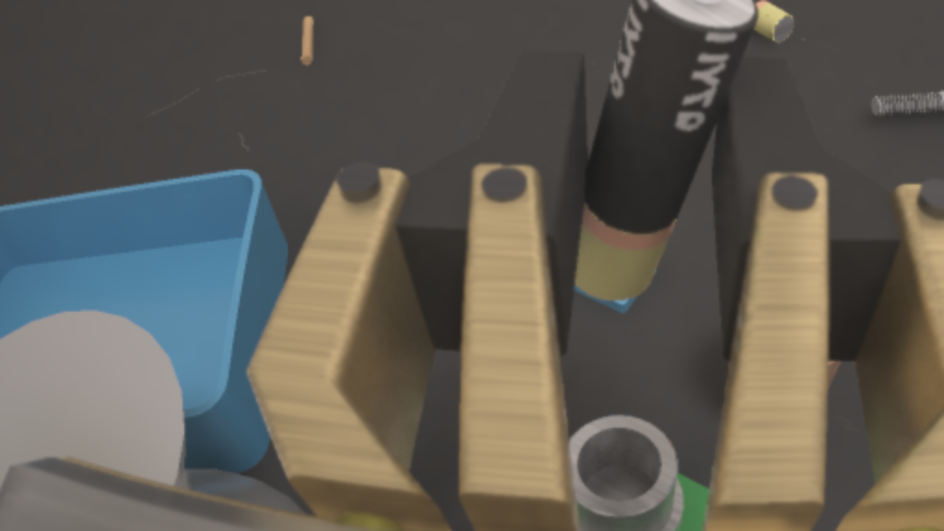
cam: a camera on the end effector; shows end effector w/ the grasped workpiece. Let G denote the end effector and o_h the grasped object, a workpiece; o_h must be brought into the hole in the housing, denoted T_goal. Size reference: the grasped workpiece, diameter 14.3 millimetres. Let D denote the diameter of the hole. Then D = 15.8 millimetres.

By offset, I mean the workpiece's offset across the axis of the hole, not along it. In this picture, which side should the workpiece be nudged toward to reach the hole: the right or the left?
It should be nudged toward the right.
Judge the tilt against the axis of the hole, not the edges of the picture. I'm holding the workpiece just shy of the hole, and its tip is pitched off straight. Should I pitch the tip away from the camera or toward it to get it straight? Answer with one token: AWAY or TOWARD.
TOWARD
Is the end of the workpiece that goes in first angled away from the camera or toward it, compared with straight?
away
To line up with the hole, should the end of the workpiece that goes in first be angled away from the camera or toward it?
toward
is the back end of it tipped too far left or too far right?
right
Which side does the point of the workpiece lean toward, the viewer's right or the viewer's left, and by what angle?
The viewer's left, 13°
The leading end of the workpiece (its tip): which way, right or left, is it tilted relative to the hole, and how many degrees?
Left, 13°
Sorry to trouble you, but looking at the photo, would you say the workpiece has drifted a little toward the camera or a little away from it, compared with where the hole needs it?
away
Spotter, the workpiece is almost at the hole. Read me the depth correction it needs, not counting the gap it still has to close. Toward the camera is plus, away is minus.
+13.9 mm
